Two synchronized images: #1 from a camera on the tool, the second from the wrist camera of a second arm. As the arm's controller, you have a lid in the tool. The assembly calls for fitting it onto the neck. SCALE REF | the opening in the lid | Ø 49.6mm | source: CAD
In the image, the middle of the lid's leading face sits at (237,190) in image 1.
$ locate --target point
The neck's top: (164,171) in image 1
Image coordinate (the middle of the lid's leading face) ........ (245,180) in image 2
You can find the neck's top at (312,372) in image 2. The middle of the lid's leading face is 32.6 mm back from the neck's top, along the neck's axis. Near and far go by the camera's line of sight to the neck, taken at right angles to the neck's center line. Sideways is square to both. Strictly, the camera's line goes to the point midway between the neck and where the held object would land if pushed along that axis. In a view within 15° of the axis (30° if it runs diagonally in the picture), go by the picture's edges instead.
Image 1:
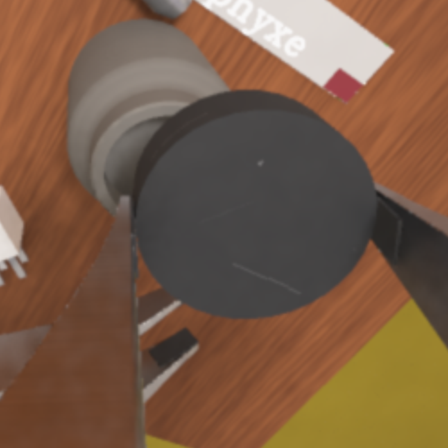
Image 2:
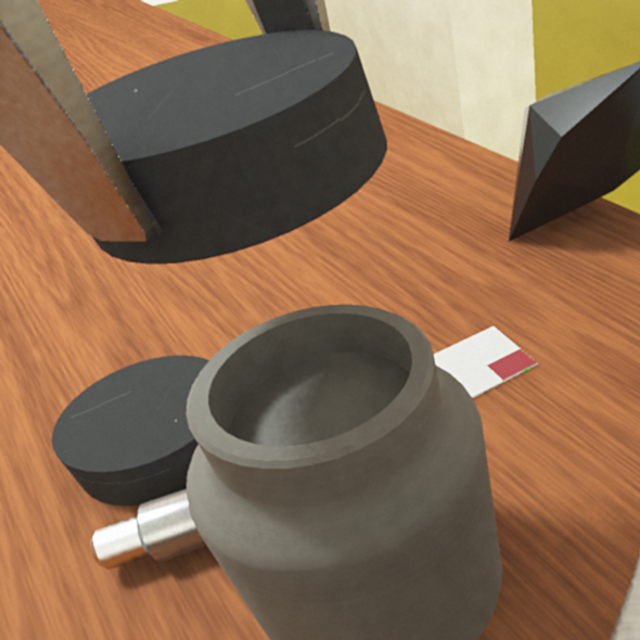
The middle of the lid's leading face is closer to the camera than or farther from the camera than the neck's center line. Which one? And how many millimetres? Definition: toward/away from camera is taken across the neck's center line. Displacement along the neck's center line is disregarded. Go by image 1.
6 mm closer
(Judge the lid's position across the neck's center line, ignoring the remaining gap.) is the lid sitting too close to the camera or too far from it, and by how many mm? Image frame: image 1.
too close to the camera, 6 mm
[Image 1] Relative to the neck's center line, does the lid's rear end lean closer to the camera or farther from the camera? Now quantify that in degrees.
7° closer
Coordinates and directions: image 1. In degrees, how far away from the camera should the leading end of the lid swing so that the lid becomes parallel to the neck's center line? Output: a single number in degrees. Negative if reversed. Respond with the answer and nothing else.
-7
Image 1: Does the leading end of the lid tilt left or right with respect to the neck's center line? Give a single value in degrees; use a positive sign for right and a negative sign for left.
1
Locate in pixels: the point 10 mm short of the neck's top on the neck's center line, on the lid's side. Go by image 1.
(169,188)
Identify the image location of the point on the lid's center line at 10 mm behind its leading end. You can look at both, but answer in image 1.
(246,209)
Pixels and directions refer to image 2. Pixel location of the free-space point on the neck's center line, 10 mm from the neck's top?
(297,331)
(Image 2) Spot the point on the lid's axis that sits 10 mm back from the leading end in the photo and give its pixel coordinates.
(218,126)
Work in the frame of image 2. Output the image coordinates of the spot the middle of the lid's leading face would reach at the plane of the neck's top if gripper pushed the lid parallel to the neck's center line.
(297,323)
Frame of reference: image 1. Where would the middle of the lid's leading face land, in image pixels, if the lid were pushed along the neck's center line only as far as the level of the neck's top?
(207,135)
